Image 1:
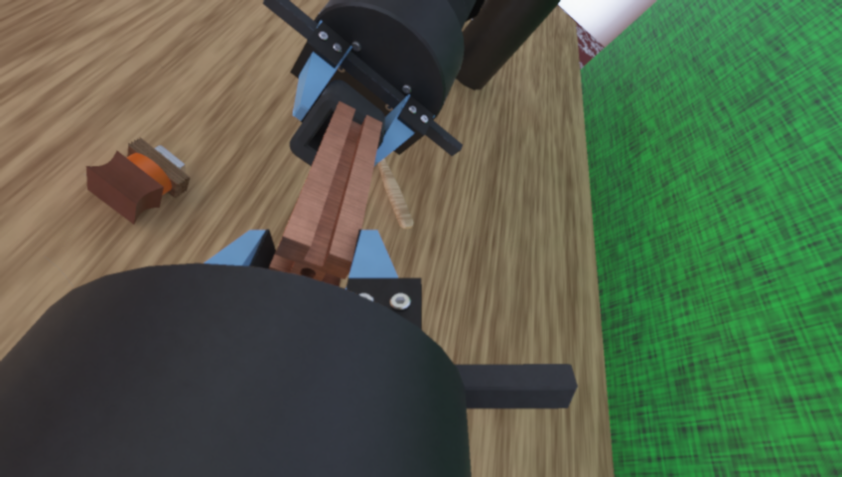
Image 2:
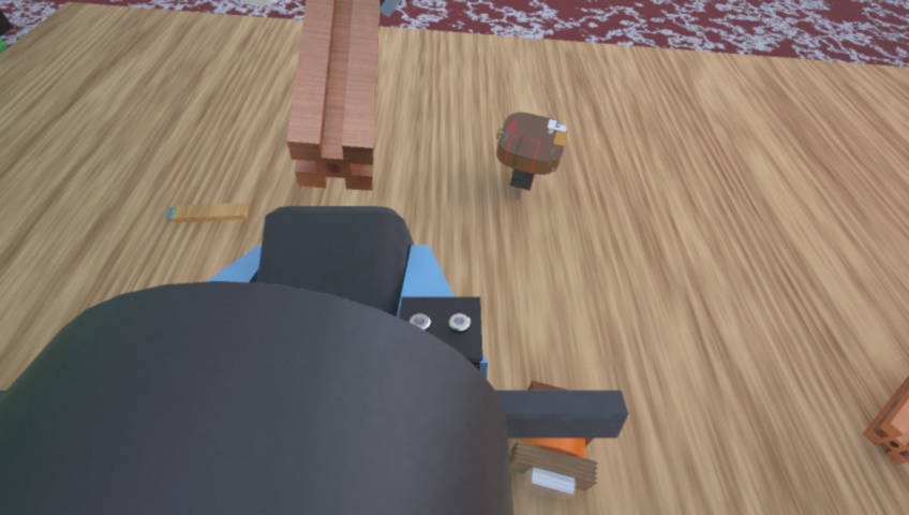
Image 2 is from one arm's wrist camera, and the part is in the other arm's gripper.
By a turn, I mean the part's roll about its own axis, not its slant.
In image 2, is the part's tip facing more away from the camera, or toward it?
toward

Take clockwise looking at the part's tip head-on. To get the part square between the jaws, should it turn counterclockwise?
no
